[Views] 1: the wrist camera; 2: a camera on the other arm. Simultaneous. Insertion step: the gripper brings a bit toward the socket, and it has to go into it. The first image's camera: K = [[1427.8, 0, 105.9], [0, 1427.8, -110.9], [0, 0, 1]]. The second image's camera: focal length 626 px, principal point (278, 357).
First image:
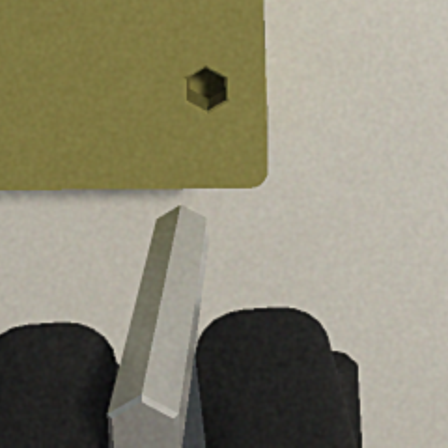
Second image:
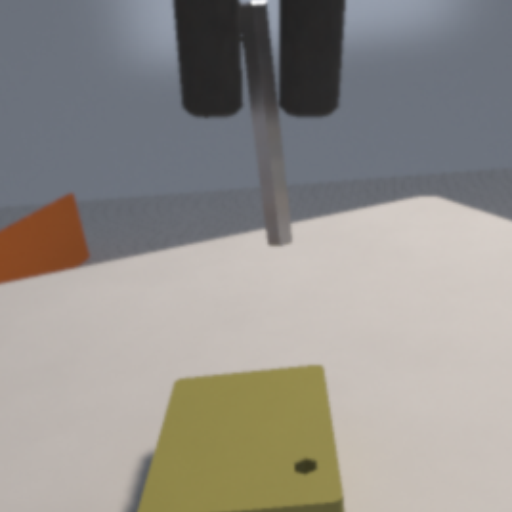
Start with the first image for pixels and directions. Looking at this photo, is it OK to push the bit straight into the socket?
Yes. It's lined up and straight, so guide it straight in.
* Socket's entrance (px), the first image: (205, 90)
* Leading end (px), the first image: (182, 231)
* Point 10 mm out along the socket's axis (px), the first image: (203, 106)
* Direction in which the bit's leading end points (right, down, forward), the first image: [0.12, -0.10, 0.99]
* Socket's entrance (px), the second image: (304, 465)
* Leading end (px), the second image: (280, 243)
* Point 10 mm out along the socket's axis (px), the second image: (301, 436)
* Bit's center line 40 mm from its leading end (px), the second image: (258, 52)
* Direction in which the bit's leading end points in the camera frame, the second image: [0.11, 0.89, 0.44]
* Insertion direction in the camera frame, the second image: [0.11, 0.88, 0.46]
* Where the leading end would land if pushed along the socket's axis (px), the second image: (305, 465)
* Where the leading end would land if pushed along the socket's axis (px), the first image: (206, 90)
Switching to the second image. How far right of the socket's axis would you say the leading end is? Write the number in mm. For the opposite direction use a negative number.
0.1
